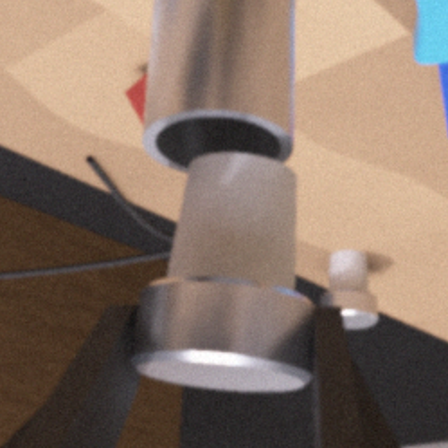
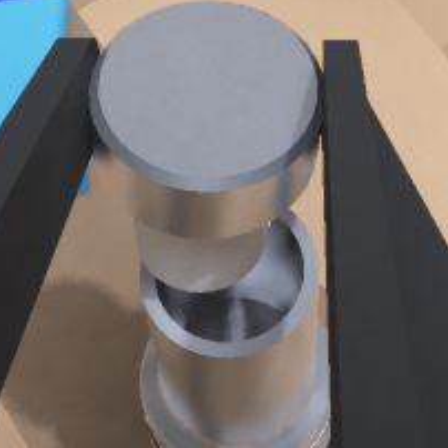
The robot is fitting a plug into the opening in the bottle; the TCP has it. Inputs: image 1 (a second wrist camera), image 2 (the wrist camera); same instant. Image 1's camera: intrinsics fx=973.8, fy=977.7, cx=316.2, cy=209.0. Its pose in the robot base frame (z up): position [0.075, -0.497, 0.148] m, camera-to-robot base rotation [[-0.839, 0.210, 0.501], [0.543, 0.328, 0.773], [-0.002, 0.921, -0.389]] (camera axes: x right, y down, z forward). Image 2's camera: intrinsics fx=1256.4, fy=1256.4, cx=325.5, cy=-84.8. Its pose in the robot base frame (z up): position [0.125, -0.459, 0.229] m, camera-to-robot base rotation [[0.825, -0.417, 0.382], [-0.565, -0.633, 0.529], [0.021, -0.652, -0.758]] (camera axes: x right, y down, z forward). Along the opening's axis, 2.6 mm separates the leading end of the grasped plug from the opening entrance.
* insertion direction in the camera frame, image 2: [-0.02, 0.65, 0.76]
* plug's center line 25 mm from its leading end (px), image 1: [224, 343]

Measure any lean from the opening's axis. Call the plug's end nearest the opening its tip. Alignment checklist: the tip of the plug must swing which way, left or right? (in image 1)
left

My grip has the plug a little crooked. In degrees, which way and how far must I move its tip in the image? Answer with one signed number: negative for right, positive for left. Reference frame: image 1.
4°
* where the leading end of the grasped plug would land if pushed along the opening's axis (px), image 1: [244, 157]
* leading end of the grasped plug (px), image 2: [201, 232]

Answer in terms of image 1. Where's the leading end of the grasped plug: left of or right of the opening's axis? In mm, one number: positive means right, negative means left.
3.8
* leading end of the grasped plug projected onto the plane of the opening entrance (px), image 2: [202, 241]

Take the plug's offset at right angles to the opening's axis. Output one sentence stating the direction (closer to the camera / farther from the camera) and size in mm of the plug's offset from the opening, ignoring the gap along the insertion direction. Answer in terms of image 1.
The plug is 3.3 mm farther from the camera.

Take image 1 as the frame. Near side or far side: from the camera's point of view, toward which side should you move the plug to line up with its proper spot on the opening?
Near side
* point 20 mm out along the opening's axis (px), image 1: [212, 278]
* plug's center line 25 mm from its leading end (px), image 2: [207, 110]

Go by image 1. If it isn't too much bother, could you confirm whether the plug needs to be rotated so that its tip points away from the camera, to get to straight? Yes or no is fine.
Yes
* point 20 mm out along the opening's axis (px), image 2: [222, 189]
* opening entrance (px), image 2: [229, 269]
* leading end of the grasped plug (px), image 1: [243, 173]
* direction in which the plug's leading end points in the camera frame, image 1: [0.08, -0.94, 0.32]
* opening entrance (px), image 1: [218, 146]
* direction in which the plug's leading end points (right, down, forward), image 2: [-0.10, 0.70, 0.71]

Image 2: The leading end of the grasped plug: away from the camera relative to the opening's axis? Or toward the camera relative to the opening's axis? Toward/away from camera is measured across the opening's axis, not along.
away
